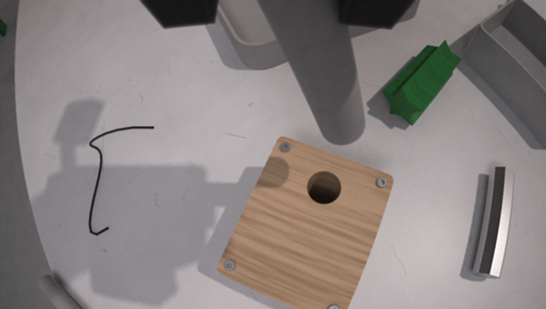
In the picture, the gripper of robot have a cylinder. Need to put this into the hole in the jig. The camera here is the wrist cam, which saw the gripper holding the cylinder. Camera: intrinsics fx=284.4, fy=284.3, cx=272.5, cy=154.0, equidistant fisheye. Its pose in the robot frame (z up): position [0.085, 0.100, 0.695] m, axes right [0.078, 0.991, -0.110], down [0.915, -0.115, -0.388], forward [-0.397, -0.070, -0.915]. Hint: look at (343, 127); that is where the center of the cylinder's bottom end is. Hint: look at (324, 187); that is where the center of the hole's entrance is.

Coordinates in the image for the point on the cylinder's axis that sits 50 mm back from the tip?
(302, 4)

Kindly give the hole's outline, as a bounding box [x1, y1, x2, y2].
[306, 171, 341, 204]

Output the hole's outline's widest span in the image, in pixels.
34 px

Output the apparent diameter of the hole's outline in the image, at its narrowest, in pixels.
33 px

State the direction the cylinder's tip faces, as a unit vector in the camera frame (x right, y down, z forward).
[0.35, 0.39, 0.85]

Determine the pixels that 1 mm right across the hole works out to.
2.2

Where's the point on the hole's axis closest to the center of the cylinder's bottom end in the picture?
(331, 149)

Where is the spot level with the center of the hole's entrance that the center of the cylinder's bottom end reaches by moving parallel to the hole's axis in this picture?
(332, 170)

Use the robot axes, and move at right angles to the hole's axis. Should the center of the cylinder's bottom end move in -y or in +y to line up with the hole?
-y

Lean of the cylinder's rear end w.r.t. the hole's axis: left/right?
left

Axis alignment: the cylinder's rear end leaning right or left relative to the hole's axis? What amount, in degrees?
left, 14°

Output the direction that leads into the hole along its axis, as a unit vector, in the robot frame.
[0.00, 0.00, -1.00]

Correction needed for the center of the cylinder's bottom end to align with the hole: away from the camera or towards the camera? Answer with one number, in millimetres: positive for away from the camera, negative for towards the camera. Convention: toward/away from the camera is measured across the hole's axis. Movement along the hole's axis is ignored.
-8.8

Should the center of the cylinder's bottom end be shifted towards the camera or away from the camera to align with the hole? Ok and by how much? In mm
towards, 8.8 mm

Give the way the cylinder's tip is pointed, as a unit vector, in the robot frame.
[0.05, 0.24, -0.97]
